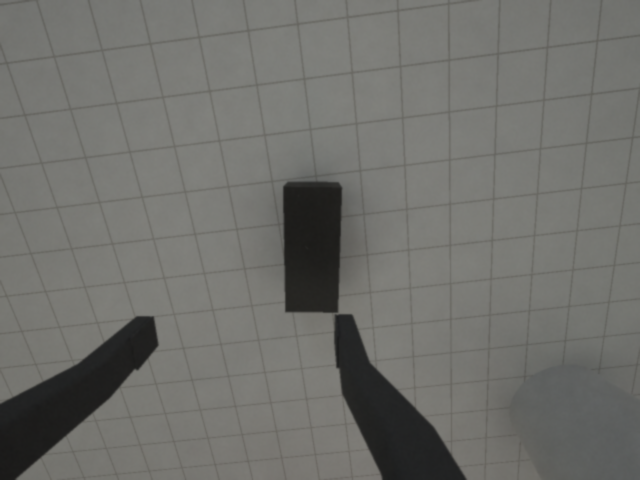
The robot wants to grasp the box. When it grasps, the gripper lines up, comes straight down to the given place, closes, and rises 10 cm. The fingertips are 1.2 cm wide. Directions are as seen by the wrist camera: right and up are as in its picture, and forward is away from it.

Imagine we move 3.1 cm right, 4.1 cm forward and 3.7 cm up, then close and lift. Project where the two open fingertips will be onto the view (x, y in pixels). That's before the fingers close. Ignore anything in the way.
(260, 233) and (392, 232)

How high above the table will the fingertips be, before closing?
1.1 cm

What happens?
It's held firmly, and lifts cleanly.

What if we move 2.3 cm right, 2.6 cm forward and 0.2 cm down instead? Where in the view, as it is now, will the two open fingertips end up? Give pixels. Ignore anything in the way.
(237, 319) and (383, 317)

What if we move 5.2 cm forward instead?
(206, 302) and (329, 301)

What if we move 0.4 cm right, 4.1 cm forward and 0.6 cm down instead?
(207, 319) and (338, 318)

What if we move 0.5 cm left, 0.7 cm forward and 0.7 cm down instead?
(154, 344) and (321, 342)
